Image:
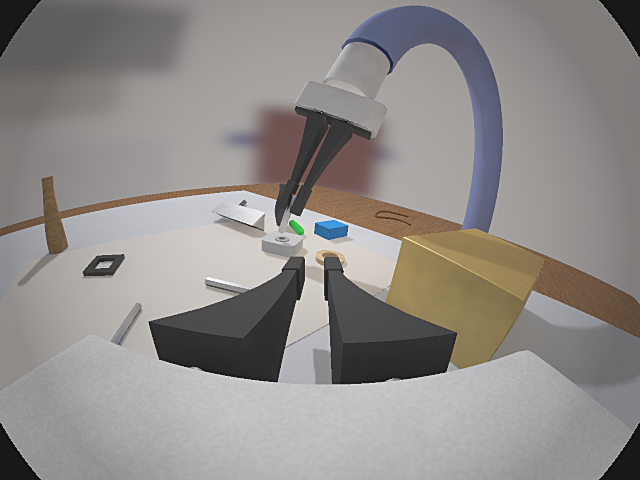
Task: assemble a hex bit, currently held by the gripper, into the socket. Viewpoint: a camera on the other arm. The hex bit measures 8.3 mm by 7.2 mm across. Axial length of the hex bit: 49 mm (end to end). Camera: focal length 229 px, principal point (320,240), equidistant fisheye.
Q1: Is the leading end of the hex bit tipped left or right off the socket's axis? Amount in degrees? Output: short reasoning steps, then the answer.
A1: Leading end at (281,232)
30 mm back along its center line: (288,210)
If it were straight, that would be at (282,208)
The difference has a component of 6.3 px right
At about 0.84 px/mm, that's 6.3 / 0.84 = 7.5 mm
Its tail end leans asin(7.5 / 30) = 14° that way, so its leading end points left
So: left, 14°

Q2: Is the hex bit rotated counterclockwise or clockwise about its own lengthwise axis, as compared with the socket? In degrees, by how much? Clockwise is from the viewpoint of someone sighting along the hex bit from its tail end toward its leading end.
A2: Can't tell exactly from this view: probably between 44° clockwise and 26° counterclockwise. I'd look again from closer, or from another side.
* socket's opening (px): (282,238)
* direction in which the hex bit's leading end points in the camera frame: [-0.37, 0.85, 0.37]
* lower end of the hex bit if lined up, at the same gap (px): (282,231)
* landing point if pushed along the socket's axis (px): (280,239)
